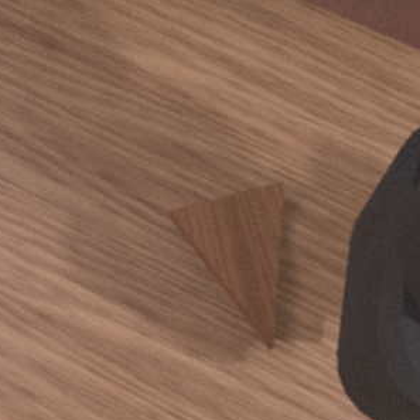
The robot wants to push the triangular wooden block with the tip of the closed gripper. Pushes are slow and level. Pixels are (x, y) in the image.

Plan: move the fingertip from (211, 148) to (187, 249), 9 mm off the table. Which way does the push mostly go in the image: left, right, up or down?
down

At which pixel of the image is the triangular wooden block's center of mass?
(241, 248)

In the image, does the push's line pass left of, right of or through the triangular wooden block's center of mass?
Left of it

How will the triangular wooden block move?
It slides, and turns counterclockwise by about 40° (seen from above).
